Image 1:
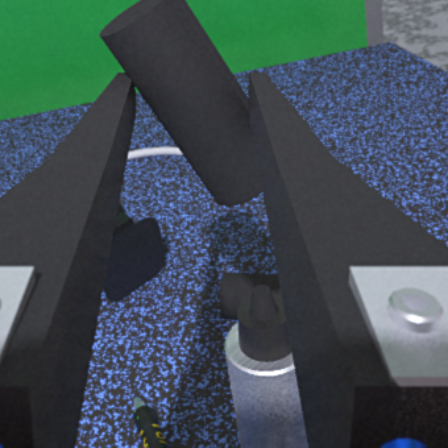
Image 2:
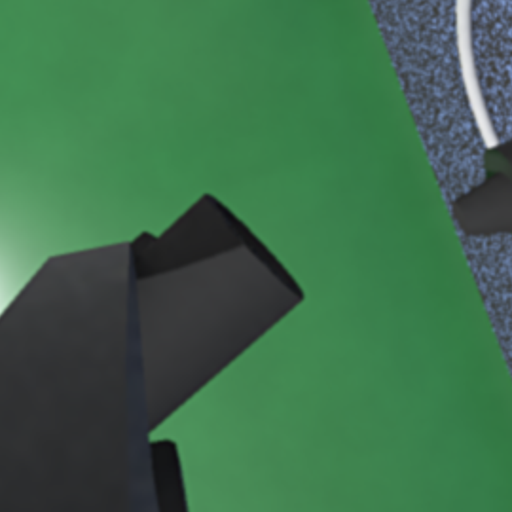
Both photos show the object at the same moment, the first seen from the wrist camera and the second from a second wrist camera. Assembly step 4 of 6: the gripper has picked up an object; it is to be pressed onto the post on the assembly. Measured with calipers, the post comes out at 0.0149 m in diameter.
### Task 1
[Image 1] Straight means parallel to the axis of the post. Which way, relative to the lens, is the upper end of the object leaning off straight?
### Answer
Toward the lens

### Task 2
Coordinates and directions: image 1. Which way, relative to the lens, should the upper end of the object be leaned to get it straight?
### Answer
Away from the lens

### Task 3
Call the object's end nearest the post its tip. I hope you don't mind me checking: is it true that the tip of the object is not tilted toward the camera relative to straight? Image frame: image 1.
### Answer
Yes

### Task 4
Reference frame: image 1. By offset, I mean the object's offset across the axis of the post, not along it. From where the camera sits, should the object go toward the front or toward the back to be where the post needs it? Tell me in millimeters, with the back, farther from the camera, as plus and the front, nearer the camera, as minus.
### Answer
-14 mm

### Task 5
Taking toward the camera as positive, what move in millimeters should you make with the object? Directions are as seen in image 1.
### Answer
14 mm

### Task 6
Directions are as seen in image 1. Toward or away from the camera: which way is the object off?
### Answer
Away from the camera

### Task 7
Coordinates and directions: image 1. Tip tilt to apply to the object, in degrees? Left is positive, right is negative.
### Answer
+24°
